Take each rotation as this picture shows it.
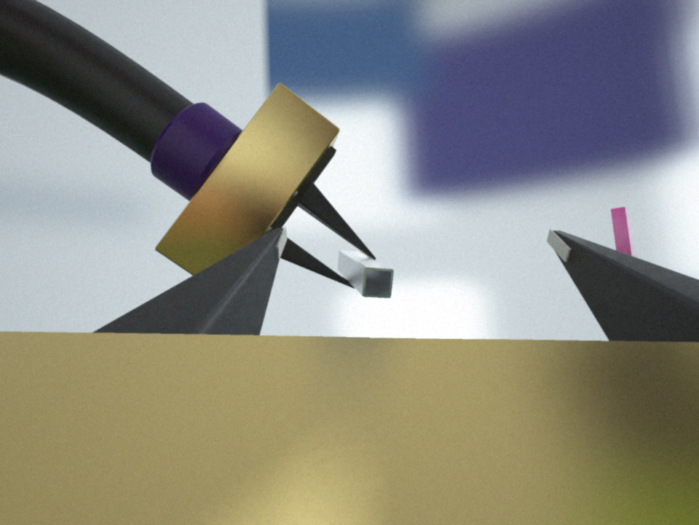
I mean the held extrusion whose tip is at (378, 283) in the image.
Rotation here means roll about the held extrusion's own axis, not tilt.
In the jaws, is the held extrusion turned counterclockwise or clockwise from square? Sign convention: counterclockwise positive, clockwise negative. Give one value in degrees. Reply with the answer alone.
31.6
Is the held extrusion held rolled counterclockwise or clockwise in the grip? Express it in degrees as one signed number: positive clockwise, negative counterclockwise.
-31.6
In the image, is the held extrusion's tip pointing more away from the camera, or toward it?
toward
